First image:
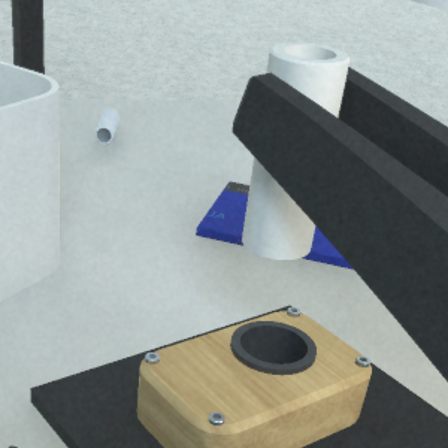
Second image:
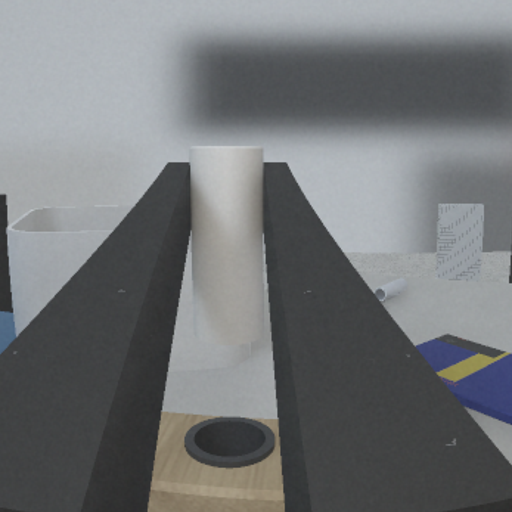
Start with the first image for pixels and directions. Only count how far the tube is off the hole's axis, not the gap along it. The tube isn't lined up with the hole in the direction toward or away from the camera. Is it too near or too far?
Too far
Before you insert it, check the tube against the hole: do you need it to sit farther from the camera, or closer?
Closer
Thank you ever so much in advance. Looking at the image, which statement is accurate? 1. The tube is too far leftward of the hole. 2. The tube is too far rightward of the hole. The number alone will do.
1
